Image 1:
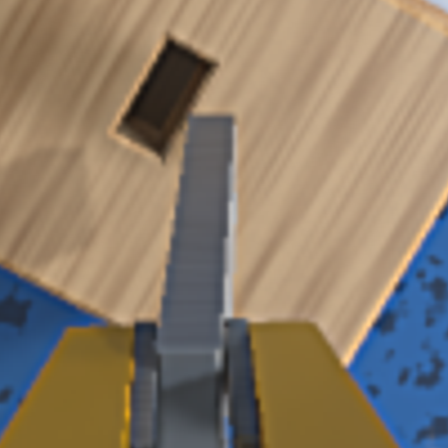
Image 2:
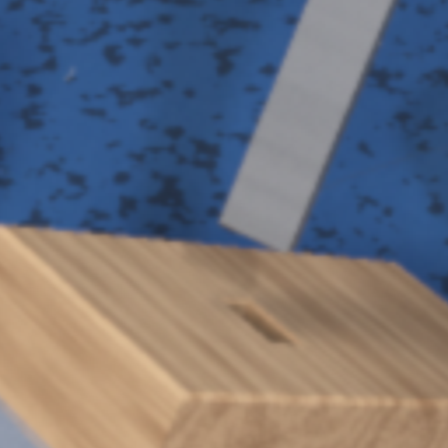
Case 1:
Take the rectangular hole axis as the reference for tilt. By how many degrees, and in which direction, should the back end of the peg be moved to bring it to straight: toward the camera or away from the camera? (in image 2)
2.7°, toward the camera
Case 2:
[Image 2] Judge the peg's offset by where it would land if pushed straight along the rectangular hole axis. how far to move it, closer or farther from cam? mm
farther, 3.5 mm
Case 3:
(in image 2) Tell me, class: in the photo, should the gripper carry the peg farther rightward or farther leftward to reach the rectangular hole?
It should carry it farther rightward.
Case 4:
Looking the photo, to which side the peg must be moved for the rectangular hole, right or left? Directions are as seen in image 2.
Right
